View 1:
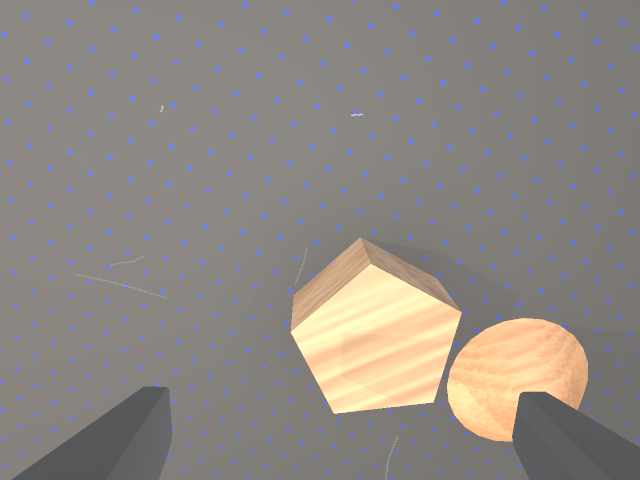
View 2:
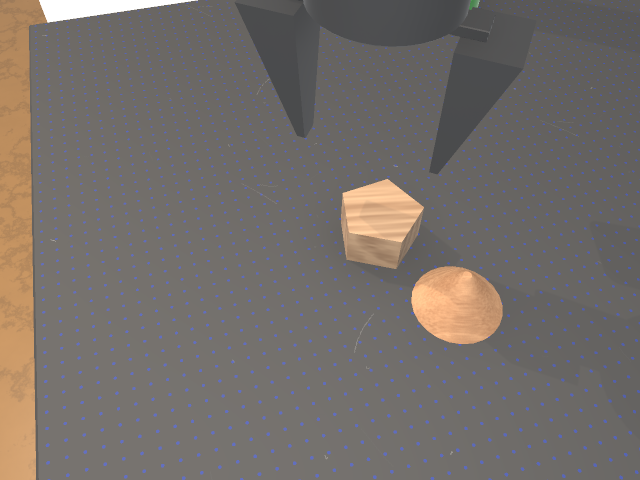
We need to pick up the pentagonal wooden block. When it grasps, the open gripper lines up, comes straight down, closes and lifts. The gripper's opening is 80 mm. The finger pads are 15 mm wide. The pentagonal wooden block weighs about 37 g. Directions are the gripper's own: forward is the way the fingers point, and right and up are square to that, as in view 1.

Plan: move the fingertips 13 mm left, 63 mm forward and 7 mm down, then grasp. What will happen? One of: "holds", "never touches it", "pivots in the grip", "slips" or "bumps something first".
bumps something first
